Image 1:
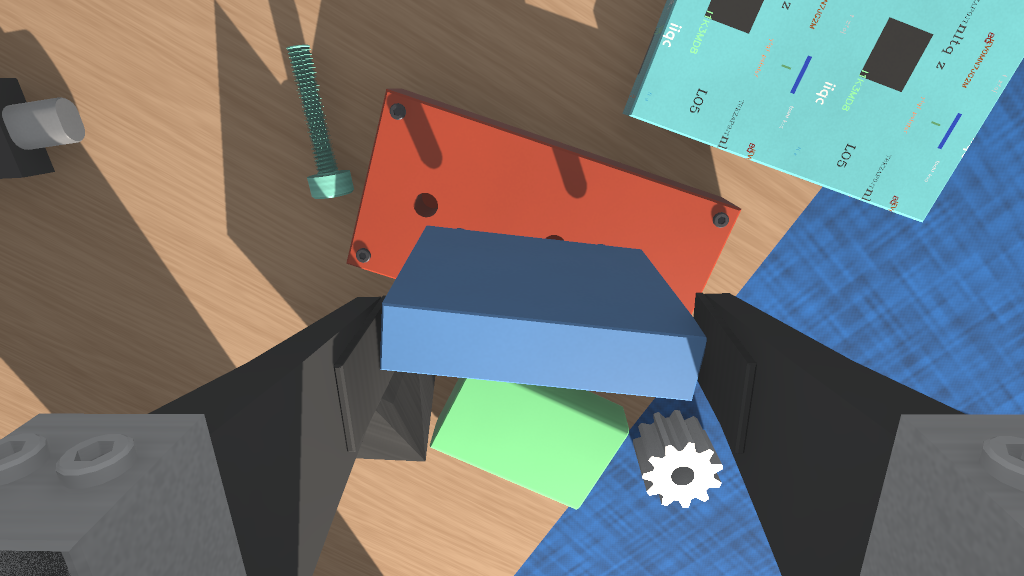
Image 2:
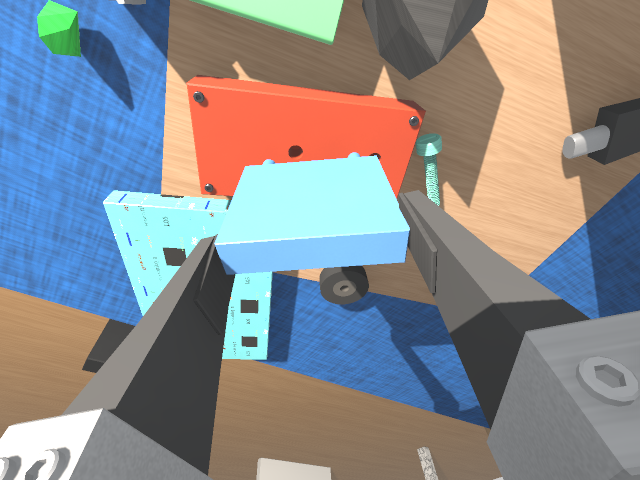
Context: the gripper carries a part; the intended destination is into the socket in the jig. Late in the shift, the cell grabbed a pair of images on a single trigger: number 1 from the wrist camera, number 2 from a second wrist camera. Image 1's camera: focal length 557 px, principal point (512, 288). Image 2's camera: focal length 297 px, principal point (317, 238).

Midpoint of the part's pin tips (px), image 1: (530, 246)
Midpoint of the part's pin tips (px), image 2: (311, 161)
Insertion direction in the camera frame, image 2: [-0.06, -0.62, 0.78]
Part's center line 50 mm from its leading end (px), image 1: (536, 304)
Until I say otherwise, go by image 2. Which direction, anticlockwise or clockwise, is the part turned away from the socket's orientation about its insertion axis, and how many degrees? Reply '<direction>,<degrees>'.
anticlockwise,11
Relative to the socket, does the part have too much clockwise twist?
No.
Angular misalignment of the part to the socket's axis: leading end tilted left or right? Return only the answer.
Right
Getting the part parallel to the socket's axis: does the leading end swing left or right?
Left
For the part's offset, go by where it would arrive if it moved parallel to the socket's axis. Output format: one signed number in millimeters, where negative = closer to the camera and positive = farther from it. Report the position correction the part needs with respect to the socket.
4.3
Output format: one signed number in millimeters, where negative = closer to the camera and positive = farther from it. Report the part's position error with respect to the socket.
-4.3
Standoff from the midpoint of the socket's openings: 10.2 mm
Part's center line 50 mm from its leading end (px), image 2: (312, 211)
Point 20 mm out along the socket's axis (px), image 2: (339, 171)
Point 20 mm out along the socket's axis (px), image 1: (485, 241)
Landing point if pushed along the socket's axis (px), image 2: (310, 154)
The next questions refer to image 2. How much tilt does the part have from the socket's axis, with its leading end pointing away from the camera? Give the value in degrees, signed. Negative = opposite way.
1
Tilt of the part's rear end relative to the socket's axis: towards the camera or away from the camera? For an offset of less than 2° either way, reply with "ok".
ok
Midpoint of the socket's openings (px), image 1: (490, 226)
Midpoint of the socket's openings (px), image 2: (335, 156)
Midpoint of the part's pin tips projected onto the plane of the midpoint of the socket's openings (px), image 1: (530, 238)
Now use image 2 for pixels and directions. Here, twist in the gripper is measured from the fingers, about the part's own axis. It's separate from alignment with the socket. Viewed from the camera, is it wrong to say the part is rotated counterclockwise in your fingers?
Yes
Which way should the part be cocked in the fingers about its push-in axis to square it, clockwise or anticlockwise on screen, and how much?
anticlockwise, 8°
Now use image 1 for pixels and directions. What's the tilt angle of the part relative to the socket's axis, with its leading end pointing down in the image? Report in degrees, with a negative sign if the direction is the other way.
-1
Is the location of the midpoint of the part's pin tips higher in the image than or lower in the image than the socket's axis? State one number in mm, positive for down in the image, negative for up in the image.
4.1
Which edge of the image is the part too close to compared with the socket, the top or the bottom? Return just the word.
bottom
